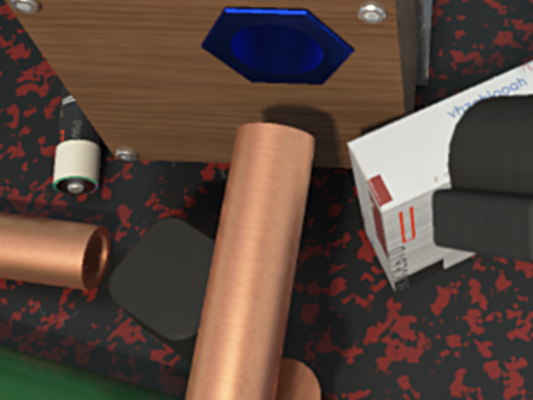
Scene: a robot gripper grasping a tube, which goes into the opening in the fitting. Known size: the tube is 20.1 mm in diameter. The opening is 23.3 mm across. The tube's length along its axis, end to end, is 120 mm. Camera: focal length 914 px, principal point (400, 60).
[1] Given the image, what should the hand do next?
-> Swing the tube's back end 10 degrees closer to the camera, pivoting on its tip. Move the tube 3.3 mm left and 15.8 mm closer to the camera. Then slide it straight in.
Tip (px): (276, 135)
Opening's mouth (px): (276, 50)
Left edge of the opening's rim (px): (230, 43)
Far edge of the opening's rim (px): (273, 73)
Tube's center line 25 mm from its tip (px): (259, 232)
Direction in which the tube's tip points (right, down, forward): [0.12, -0.92, 0.37]
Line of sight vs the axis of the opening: 58 degrees
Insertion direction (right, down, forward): [0.07, -0.85, 0.53]
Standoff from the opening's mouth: 15.6 mm
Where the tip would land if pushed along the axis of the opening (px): (284, 83)
